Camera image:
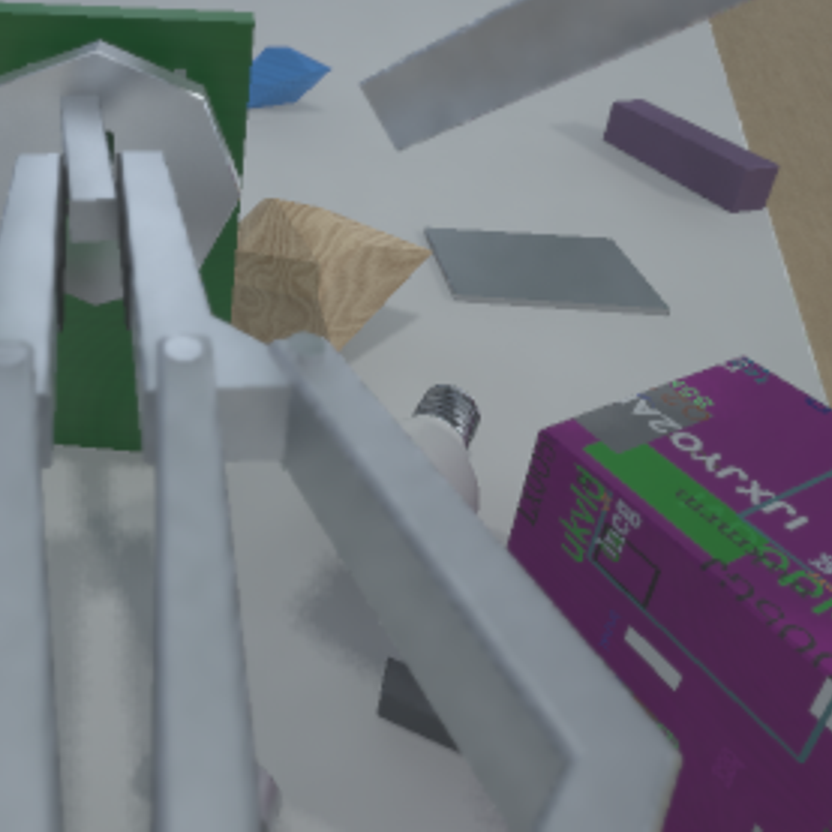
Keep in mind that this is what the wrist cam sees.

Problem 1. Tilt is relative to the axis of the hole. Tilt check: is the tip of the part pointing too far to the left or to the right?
left

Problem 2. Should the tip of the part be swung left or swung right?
It should be swung right.

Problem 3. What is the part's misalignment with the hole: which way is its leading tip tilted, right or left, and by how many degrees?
Left, 11 degrees

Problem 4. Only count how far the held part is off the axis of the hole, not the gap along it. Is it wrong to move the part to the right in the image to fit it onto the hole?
No

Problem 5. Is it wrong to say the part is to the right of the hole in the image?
Yes

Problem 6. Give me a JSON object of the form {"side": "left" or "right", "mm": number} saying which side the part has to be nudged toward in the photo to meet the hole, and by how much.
{"side": "right", "mm": 5.8}

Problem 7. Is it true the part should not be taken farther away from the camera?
No

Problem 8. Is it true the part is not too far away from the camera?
Yes
